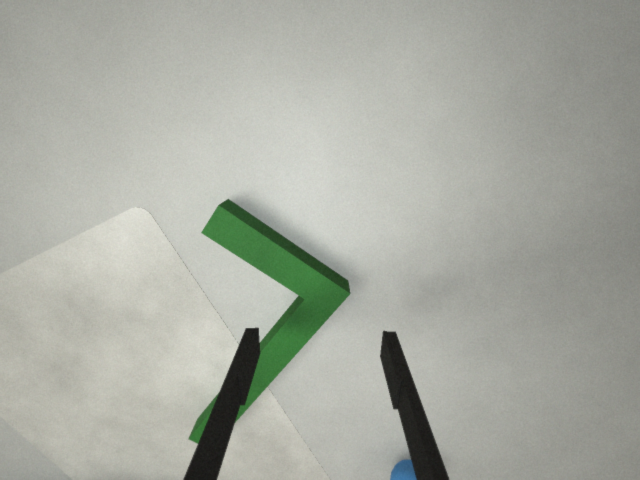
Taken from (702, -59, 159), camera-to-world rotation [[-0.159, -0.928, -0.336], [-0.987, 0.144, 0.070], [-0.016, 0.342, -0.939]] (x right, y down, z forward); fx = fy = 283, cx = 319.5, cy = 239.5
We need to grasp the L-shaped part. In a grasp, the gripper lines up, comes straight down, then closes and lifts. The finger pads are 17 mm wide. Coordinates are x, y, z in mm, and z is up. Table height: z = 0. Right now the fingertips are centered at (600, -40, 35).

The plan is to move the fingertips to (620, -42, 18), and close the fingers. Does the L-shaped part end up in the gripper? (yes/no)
no
